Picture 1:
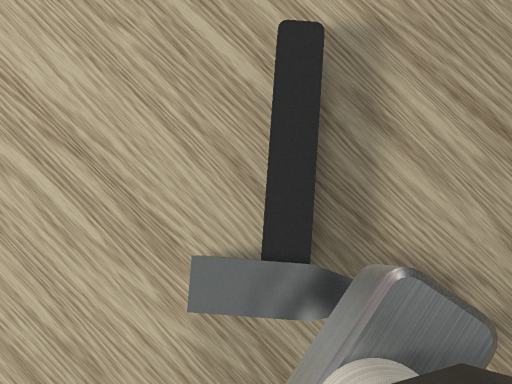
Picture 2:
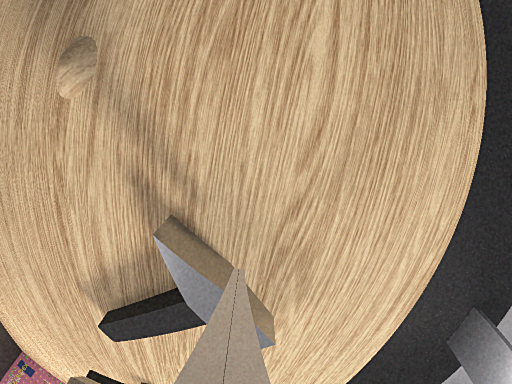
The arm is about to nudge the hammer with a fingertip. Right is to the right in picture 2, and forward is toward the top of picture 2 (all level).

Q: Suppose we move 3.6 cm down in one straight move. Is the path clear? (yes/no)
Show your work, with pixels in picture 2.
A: Path of the gripper's tip: (239, 271) to (242, 242)
Height above the table: 2.7 cm to -0.9 cm
After 2.7 cm, a finger hits the table at (242, 251).
Answer: no

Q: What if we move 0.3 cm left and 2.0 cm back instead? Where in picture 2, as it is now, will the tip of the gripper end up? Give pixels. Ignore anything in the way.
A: (236, 294)

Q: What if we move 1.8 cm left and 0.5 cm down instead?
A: (212, 265)

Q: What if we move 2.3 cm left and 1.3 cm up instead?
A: (197, 283)

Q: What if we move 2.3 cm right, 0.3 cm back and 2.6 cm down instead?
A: (274, 253)

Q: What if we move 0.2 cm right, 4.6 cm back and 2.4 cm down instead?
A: (245, 297)
